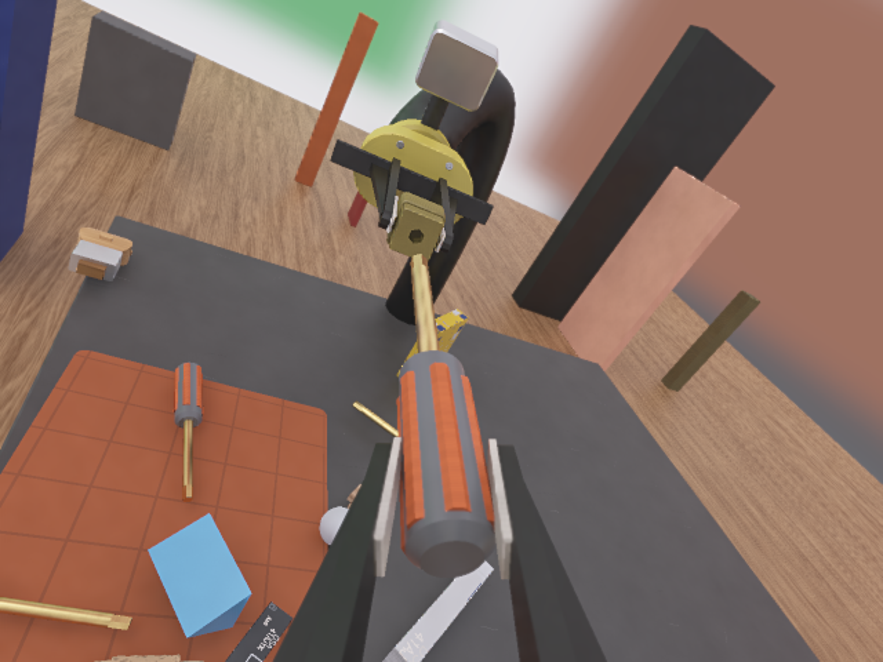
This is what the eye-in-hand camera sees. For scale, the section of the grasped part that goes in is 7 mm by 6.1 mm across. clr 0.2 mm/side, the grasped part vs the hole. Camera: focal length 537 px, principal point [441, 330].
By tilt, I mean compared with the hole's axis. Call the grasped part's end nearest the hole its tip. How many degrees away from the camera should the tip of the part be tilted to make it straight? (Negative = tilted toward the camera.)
8°
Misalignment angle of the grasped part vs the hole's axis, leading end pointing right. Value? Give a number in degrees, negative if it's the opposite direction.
-2
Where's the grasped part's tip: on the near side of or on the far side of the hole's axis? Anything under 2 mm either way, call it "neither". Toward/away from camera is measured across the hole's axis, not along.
neither
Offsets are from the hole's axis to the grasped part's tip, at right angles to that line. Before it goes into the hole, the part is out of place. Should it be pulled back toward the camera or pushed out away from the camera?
Pulled back
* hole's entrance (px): [416, 236]
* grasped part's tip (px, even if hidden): [418, 260]
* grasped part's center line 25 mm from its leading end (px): [422, 291]
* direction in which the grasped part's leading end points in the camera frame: [-0.09, -0.58, 0.81]
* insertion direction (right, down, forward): [-0.05, -0.46, 0.89]
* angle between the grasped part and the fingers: 19°
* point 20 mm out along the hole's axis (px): [416, 250]
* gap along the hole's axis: 29.6 mm
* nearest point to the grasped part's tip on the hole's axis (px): [417, 258]
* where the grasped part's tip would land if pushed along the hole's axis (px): [417, 238]
